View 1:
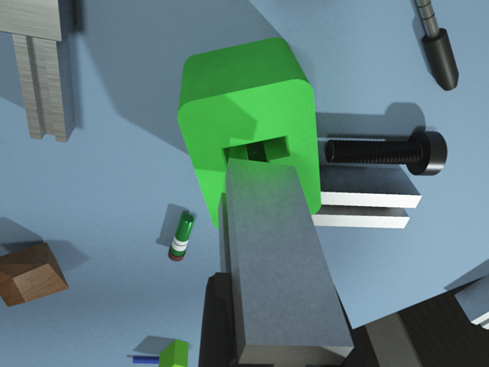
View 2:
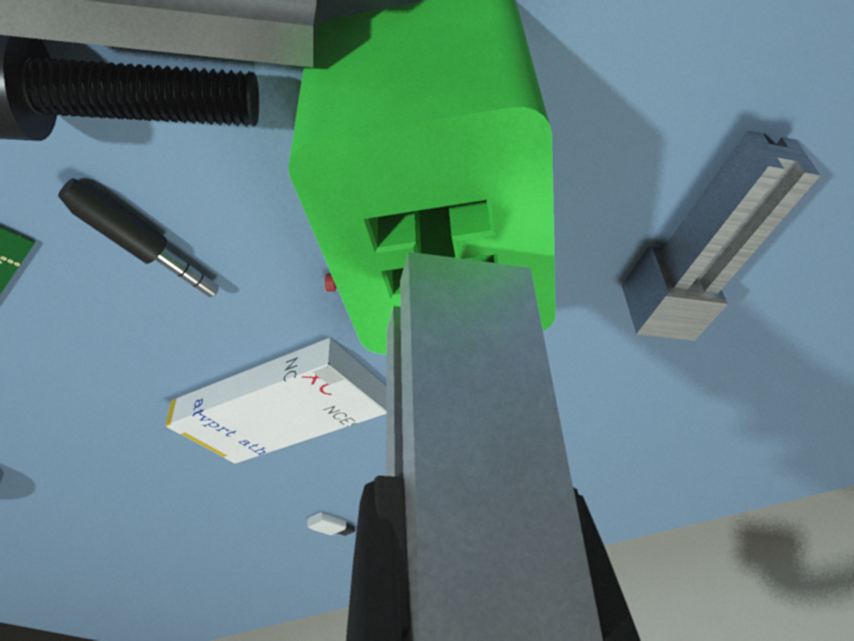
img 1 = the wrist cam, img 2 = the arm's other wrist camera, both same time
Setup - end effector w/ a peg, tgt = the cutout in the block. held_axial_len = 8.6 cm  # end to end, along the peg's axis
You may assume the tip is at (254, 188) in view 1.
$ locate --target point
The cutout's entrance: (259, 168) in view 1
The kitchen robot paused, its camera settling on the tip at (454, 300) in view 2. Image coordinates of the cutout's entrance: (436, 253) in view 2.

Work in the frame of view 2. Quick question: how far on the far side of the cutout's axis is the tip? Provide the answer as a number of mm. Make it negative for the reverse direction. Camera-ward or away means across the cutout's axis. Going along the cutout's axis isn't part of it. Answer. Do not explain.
+1.1

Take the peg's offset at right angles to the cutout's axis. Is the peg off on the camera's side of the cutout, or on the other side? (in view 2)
the other side

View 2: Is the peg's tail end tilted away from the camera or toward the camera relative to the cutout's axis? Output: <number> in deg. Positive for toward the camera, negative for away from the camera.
0

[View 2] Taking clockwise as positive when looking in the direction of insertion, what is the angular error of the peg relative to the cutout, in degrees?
22°
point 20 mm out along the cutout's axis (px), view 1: (264, 193)
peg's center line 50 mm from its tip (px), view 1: (269, 272)
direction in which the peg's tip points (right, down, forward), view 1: [-0.08, -0.63, 0.78]
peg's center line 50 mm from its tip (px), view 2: (470, 476)
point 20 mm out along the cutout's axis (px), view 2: (440, 308)
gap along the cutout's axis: 16.8 mm
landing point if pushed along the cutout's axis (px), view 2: (450, 255)
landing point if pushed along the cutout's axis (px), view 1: (251, 167)

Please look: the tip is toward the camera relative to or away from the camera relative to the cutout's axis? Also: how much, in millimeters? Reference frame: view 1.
toward, 1.4 mm

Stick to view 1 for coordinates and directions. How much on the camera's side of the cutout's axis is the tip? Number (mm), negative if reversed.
+1.4
